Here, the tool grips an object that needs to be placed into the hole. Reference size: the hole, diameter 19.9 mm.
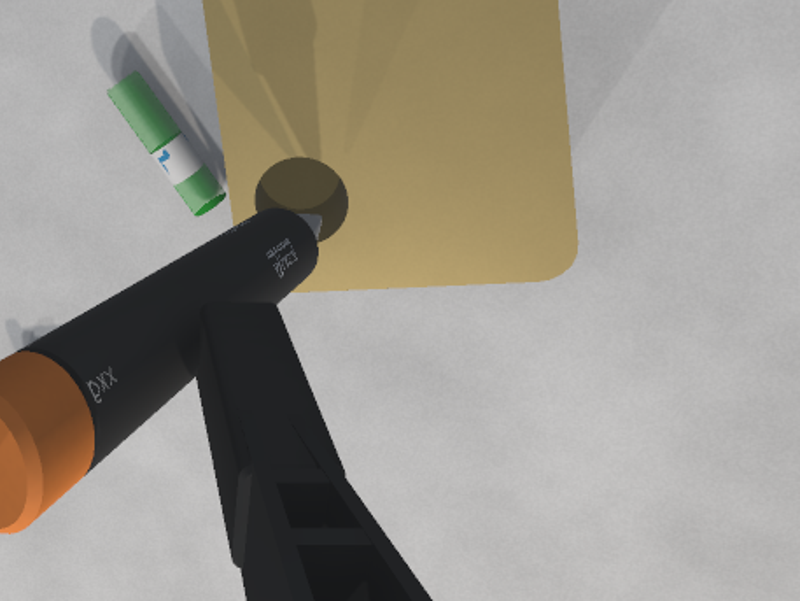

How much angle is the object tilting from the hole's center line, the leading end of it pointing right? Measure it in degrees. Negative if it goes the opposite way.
20

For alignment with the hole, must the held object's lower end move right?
no

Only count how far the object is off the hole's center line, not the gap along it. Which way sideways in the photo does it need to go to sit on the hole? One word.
left

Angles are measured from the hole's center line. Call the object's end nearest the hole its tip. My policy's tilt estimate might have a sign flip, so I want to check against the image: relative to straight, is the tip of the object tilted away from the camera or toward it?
The tip is tilted away from the camera.

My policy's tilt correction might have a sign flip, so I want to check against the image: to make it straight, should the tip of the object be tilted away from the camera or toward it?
The tip should be tilted toward the camera.

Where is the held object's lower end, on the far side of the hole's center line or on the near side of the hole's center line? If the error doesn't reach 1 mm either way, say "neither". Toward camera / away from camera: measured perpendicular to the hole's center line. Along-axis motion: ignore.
far side

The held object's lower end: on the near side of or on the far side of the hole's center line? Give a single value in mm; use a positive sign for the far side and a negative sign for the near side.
2

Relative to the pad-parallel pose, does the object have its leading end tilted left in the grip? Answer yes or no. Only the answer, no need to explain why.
no
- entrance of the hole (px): (300, 201)
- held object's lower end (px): (319, 218)
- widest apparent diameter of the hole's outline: 94 px
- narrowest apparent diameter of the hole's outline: 87 px
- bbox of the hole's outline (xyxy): [254, 157, 348, 244]
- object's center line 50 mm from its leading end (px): (214, 293)
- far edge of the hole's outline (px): (305, 244)
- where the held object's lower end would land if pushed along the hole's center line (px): (317, 208)
